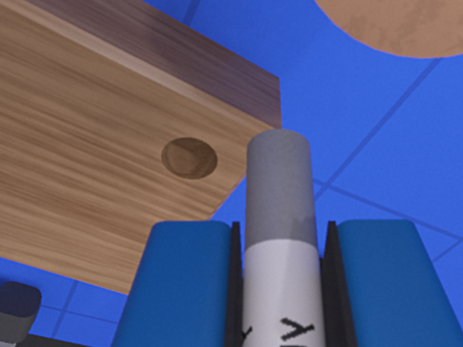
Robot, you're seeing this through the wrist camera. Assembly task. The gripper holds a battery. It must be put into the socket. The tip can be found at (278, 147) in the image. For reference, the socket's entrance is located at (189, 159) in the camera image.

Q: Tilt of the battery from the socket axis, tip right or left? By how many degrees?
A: 1 deg left
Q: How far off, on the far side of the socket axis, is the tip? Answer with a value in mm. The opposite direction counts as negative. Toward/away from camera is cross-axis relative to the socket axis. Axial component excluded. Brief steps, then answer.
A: Tip at (278, 147), socket at (189, 159)
Gap along the axis ≈ 10.3 mm
Pushed straight in, it lands at (276, 111)
Its miss has a component of 55.2 px towards the camera
Scale that way ≈ 4.11 px/mm
Offset = 55.2 / 4.11 = 13.4 mm
Answer: -13.4
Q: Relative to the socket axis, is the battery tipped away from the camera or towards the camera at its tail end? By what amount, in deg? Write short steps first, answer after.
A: If it were straight, the battery would be seen about 40° from end-on
It's seen about 52° from end-on
Its tail end leans 52 - 40 = 12° away from the camera, so its tip points towards the camera
Answer: 12 deg away
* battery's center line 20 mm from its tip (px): (281, 260)
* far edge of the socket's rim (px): (189, 179)
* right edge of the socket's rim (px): (217, 161)
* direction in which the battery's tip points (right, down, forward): [0.00, -0.82, 0.57]
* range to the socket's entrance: 9.0 cm
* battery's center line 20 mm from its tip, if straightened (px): (282, 244)
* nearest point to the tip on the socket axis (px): (183, 196)
